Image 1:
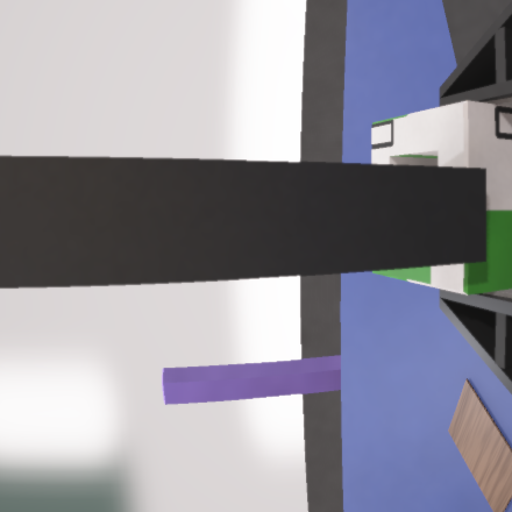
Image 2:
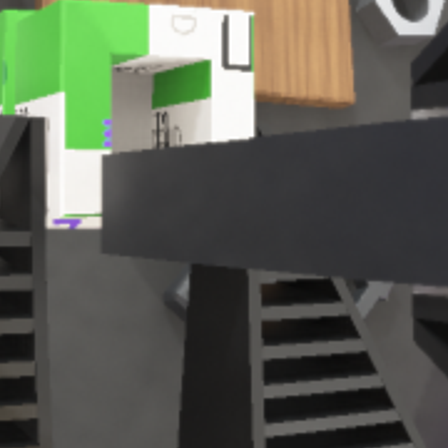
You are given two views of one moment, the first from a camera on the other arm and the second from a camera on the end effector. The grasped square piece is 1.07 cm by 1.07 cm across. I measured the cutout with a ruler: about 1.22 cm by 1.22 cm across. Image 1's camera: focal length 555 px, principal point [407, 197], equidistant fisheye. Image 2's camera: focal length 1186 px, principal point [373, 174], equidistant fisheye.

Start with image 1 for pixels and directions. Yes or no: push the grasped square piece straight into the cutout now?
No. Move the grasped square piece 0.21 cm up in the image and 1.04 cm farther from the camera. Then push it straight in.
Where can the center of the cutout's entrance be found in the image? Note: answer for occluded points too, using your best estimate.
[412, 197]
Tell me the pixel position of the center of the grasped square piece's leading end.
[457, 213]
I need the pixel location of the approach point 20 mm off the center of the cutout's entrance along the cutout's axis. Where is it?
[272, 197]
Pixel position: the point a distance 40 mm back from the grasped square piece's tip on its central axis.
[105, 219]
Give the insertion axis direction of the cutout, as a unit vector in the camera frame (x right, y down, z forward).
[0.84, 0.00, 0.54]
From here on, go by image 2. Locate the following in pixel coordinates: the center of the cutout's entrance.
[161, 110]
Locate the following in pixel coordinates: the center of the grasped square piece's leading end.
[146, 204]
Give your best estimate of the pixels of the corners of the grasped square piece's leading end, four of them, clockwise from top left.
[100, 154], [190, 155], [190, 251], [101, 253]
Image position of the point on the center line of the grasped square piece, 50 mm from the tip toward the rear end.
[404, 202]
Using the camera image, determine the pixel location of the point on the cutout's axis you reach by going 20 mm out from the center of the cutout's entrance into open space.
[242, 94]
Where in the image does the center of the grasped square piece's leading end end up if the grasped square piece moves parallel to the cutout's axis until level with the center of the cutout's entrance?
[145, 204]
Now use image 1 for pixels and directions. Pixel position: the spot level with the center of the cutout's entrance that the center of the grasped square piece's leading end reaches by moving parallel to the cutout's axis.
[458, 213]
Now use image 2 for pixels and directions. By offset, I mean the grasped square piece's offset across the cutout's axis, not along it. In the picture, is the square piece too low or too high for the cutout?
It's too low in the picture.
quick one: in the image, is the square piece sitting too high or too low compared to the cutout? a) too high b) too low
b
